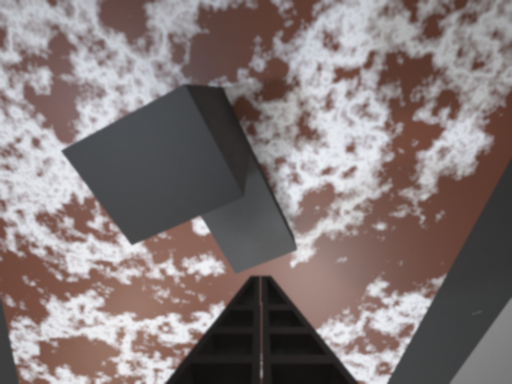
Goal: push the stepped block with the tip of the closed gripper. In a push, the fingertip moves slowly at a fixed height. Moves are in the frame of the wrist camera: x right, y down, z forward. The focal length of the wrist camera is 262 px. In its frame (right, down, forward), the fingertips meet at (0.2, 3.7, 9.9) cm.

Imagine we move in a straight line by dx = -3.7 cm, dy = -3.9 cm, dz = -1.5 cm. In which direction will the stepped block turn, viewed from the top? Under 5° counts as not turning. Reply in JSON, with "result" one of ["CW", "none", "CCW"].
{"result": "CW"}

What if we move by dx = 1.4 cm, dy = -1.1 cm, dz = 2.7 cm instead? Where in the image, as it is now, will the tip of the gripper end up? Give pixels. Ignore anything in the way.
(288, 244)

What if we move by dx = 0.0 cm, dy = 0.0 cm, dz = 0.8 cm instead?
(260, 281)

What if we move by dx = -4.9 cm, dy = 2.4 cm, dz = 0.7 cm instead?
(140, 341)

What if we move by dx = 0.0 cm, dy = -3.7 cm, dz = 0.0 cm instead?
(260, 191)

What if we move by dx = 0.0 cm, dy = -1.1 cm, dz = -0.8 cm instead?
(261, 264)

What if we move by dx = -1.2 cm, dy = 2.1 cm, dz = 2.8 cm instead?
(234, 311)
